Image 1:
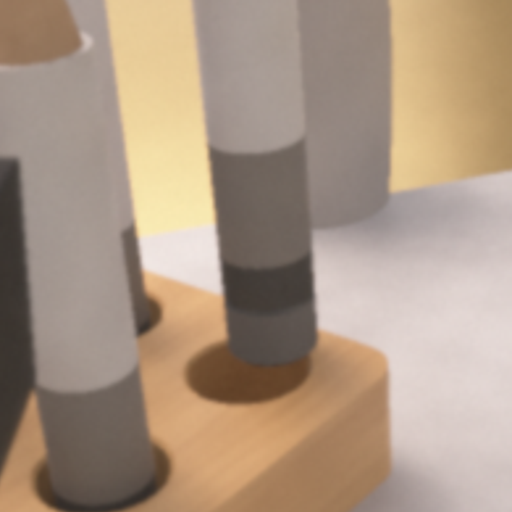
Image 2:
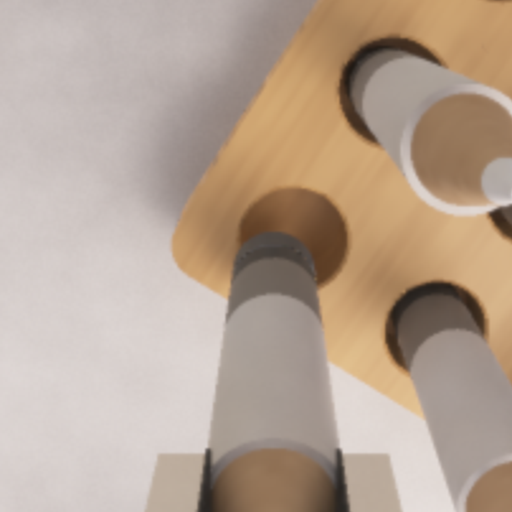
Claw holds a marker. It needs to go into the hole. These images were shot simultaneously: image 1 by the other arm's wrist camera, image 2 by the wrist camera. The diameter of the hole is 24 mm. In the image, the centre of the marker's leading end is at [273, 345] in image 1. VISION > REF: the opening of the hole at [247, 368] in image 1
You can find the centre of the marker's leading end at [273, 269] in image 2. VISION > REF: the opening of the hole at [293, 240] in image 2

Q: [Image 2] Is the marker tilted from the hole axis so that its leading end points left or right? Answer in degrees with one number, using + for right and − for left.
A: 0
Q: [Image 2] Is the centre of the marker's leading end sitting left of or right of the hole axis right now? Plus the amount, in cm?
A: Left, 0.47 cm
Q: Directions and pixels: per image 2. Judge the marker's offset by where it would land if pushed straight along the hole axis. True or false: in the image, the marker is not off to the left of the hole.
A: False
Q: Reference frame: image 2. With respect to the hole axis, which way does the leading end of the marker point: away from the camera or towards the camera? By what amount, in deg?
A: 0°
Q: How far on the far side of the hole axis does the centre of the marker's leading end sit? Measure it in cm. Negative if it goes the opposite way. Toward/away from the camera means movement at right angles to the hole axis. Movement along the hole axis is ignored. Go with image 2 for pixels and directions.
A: 0.60
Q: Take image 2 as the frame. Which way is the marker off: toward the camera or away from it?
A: Away from the camera, 6.0 mm.
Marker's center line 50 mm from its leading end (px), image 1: [252, 104]
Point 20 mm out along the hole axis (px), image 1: [238, 277]
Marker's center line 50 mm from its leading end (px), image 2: [273, 355]
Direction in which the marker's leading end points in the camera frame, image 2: [0.00, -0.40, 0.92]
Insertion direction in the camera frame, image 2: [0.00, -0.40, 0.92]
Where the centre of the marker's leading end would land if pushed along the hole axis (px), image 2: [273, 267]
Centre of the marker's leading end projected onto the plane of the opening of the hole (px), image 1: [273, 351]
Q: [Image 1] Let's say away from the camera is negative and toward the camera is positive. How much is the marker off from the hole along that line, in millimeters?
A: -5.4 mm
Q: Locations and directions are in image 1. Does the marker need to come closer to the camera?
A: Yes.
